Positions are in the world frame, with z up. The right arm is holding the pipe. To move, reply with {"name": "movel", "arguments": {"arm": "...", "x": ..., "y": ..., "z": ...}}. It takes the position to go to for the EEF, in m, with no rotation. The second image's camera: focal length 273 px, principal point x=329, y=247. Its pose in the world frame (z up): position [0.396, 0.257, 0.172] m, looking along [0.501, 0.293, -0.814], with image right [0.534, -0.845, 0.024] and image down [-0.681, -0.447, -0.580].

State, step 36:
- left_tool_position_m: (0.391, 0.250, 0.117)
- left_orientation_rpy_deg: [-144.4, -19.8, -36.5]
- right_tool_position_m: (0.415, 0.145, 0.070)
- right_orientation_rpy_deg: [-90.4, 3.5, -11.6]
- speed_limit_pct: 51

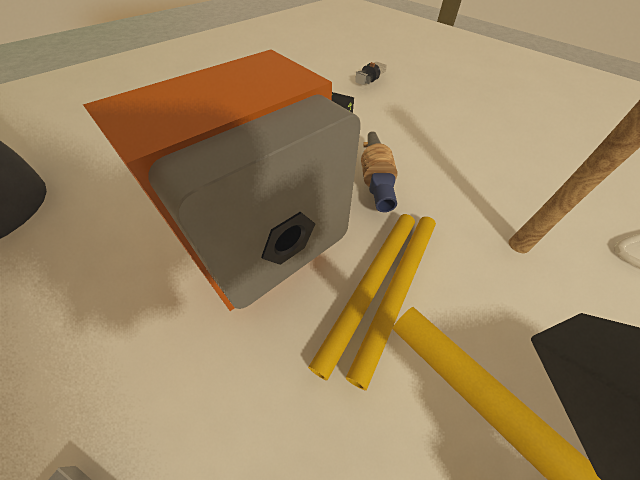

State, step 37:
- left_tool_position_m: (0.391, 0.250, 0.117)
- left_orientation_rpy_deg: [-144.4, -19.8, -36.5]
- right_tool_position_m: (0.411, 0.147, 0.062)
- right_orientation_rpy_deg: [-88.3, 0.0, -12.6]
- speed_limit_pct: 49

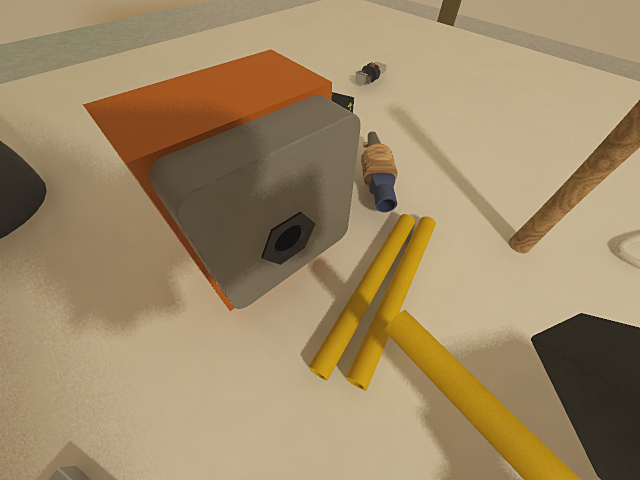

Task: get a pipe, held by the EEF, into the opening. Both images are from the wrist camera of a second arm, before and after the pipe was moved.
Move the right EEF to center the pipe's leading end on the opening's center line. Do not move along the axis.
{"name": "movel", "arguments": {"arm": "right", "x": 0.401, "y": 0.150, "z": 0.069}}
